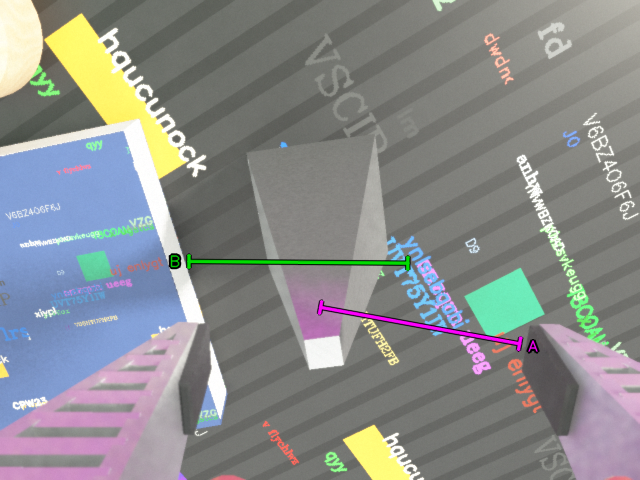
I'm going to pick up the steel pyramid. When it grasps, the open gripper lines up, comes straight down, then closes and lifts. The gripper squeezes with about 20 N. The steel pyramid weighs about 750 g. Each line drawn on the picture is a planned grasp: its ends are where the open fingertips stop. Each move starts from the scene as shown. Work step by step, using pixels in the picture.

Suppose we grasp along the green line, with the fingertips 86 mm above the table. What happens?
Open fingertips: (188, 261) and (407, 263)
Way in: clear.
Between the pads: nothing. They close 3 mm to the side of it.
Answer: The fingers miss it, and close on air.

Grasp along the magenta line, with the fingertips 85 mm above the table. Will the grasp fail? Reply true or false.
Open fingertips: (320, 307) and (519, 343)
Way in: a finger hits the steel pyramid at (321, 337).
Answer: true
